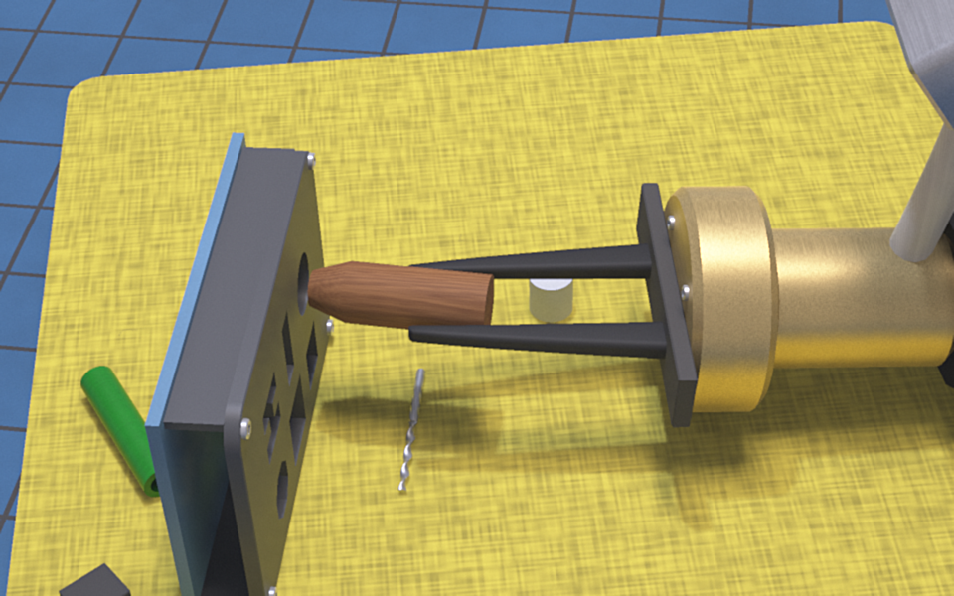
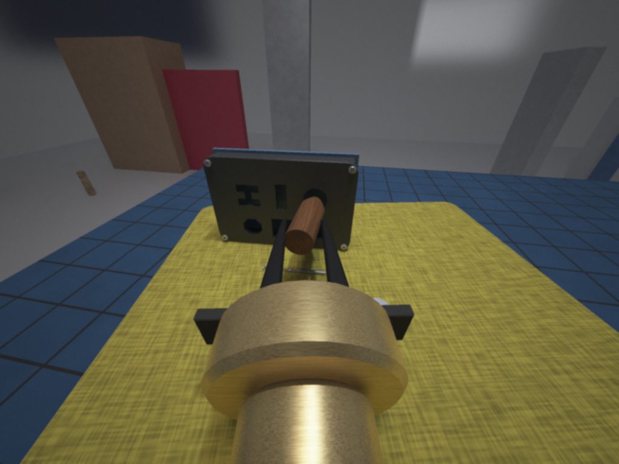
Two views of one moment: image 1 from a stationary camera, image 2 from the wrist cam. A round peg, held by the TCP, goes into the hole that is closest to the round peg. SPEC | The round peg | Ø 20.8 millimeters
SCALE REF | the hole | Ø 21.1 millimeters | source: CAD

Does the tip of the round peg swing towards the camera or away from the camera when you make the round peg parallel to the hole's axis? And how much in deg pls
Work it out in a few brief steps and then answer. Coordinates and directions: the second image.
If it were straight, the round peg would be seen about 27° from end-on
It's seen about 28° from end-on
Its tail end leans 28 - 27 = 1° away from the camera, so its tip points towards the camera
Answer: 1° away
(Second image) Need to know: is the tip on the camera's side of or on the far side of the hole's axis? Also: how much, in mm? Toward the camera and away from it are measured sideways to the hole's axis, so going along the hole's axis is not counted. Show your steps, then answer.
The second image: tip at (314, 203), hole at (315, 199)
The first image: tip at (312, 288), hole at (303, 283)
Let g be the gap along the axis, d the offset away from the second image's camera, and s the offset to the right in the second image
s ≈ 0.4 mm
In the second image it looks 2.8 mm out along the axis: 0.44 g + 0.9 d = 2.8
In the first image it looks 3.0 mm out along the axis: 0.98 g + 0.09 d + 0.15 s = 3.0
Solving: g = 2.8 mm, d = 1.7 mm
Answer: 1.7 mm to the far side
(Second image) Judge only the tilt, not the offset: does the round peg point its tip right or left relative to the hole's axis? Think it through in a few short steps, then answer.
Tip at (314, 203)
50 mm back along its center line: (301, 234)
If it were straight, that would be at (307, 234)
The difference has a component of 5.5 px left
At about 1.44 px/mm, that's 5.5 / 1.44 = 3.8 mm
Its tail end leans asin(3.8 / 50) = 4° that way, so its tip points right
Answer: right
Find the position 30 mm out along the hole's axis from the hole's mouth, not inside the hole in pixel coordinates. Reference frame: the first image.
(393, 287)
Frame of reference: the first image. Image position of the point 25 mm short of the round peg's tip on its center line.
(386, 295)
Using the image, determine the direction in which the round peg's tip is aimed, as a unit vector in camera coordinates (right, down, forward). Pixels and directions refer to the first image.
[-0.99, -0.10, 0.14]
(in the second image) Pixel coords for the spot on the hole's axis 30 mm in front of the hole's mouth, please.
(311, 216)
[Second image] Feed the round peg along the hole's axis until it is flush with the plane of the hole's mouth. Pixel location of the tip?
(315, 201)
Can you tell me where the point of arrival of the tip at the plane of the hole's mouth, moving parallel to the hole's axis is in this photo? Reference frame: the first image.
(303, 287)
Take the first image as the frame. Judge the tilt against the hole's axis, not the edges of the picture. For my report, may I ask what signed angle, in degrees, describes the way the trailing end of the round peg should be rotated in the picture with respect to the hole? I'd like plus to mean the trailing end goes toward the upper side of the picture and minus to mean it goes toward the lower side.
+3°
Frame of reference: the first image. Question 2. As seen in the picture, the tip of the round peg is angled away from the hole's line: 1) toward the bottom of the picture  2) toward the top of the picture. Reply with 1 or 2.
2
